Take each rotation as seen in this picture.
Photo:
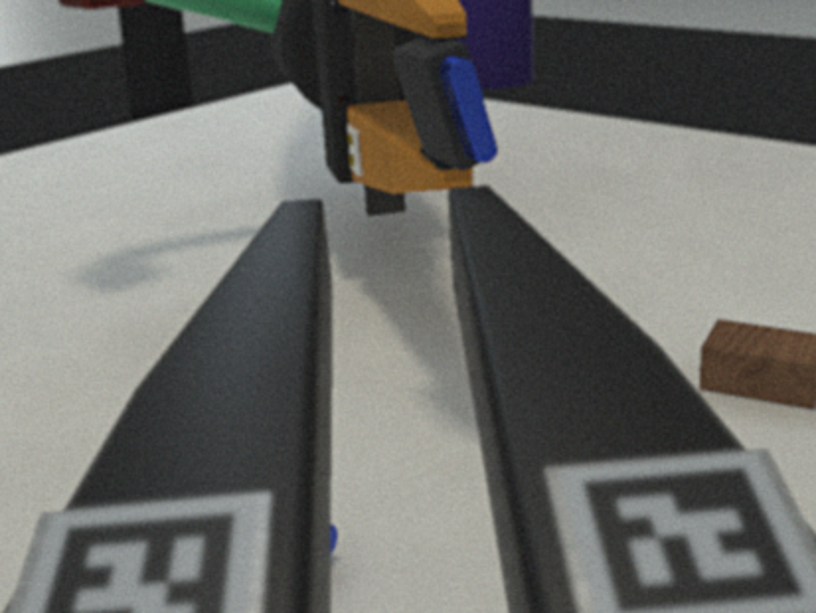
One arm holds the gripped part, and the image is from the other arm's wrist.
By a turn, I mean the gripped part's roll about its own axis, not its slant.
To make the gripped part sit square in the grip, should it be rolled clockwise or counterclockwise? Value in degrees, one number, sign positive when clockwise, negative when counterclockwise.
15.3
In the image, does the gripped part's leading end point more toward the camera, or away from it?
toward
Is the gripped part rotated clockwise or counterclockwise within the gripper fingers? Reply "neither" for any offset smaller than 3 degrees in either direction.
counterclockwise
